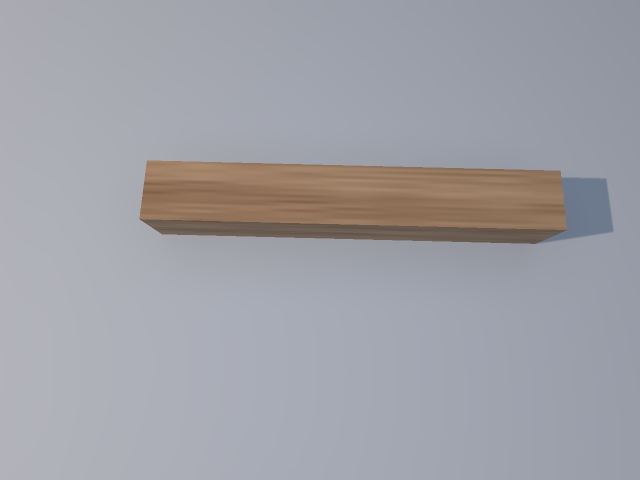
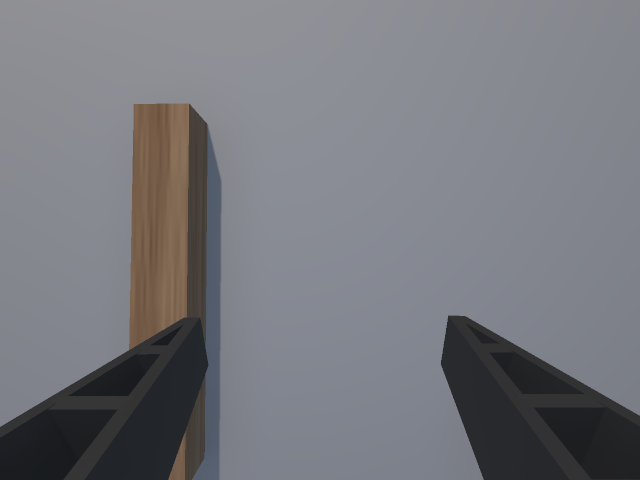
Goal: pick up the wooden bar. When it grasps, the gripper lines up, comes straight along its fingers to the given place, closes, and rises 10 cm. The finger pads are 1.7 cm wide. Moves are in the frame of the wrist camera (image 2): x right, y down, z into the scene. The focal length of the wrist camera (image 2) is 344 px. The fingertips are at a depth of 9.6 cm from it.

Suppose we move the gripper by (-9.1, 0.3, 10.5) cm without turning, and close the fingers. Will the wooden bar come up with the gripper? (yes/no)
yes

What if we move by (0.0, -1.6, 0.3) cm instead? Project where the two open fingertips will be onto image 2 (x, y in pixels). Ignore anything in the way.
(208, 284) and (440, 282)

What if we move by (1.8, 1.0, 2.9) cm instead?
(281, 346) and (466, 345)

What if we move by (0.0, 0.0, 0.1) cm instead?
(205, 341) and (443, 339)

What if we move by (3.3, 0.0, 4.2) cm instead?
(322, 310) and (488, 309)

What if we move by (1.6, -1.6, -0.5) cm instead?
(260, 287) and (514, 286)

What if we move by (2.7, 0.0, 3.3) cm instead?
(305, 315) and (484, 314)
